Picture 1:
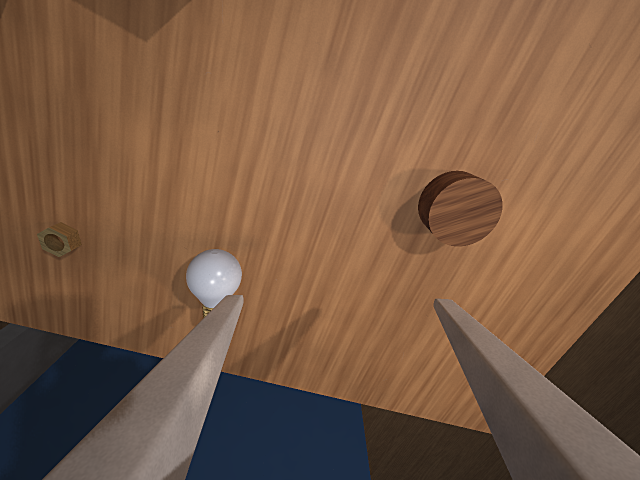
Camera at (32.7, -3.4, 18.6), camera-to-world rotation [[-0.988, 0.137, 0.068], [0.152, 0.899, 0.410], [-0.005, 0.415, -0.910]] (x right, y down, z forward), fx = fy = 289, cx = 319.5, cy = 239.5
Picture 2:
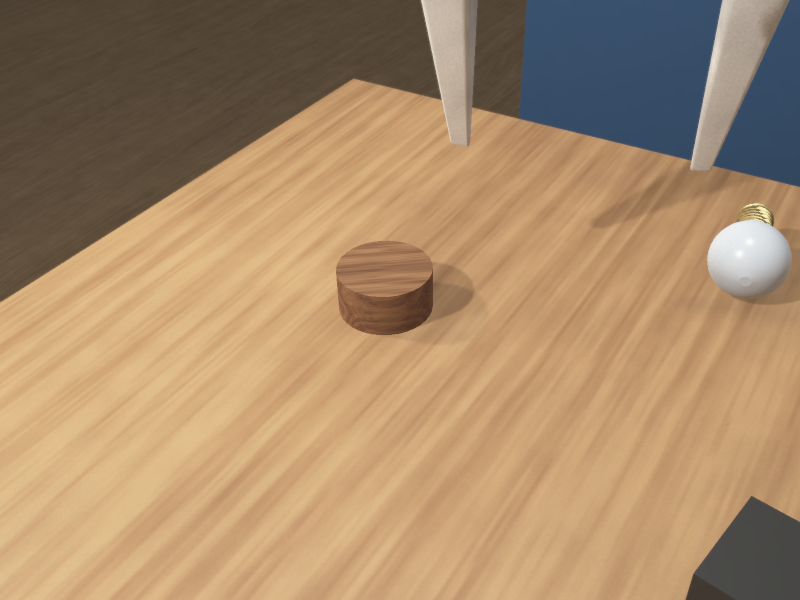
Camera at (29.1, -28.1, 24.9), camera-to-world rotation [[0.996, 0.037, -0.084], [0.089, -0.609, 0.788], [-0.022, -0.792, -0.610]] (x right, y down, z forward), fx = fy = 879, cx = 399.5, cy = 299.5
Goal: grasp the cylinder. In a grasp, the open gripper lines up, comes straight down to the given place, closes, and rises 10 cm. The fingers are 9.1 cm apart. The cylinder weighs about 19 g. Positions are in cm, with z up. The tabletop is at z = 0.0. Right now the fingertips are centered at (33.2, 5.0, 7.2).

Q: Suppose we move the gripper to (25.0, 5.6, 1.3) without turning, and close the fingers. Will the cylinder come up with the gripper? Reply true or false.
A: false
